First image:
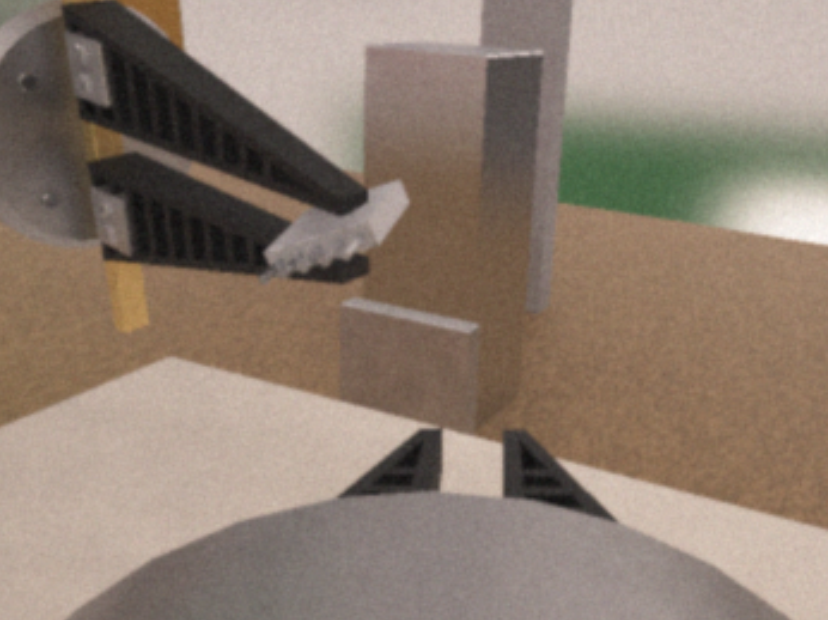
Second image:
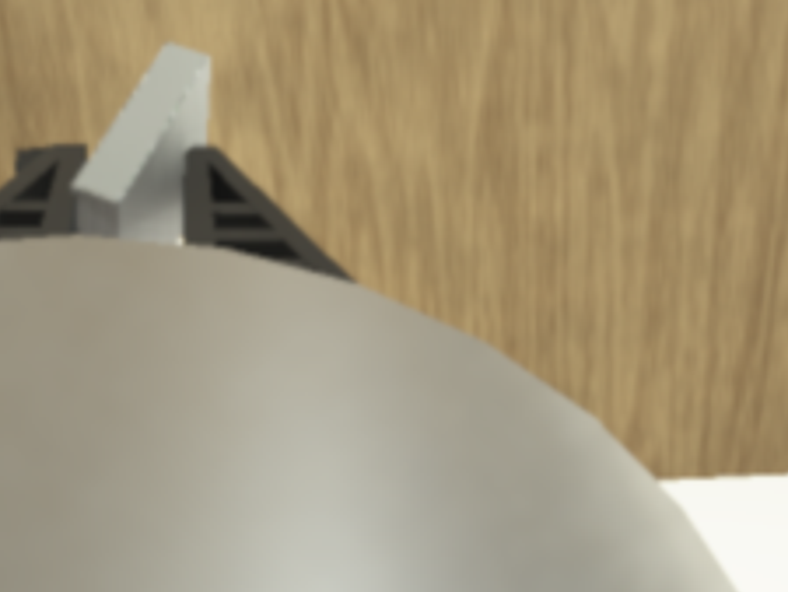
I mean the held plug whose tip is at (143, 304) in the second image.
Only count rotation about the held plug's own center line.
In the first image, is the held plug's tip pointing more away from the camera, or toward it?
Toward

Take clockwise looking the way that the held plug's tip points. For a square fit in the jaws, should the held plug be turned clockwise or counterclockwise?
Counterclockwise

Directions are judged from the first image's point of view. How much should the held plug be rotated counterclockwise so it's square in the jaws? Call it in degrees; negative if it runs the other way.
-24

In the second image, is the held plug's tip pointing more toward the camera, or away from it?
Away

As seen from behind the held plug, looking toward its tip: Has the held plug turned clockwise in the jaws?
Yes
